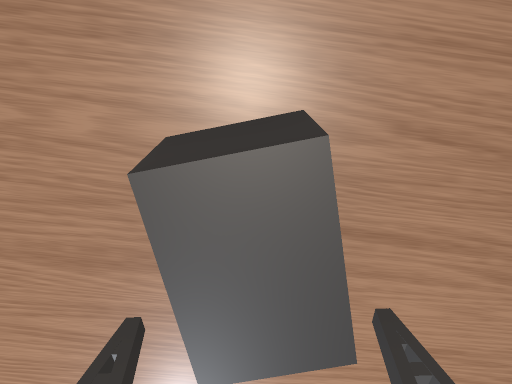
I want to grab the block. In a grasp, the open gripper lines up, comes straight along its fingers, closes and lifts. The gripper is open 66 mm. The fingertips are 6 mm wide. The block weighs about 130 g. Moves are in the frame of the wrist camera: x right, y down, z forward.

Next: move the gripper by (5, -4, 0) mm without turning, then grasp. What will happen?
It's held firmly, and lifts cleanly.

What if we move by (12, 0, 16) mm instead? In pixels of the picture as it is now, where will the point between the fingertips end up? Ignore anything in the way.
(295, 302)

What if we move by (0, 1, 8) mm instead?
(258, 313)
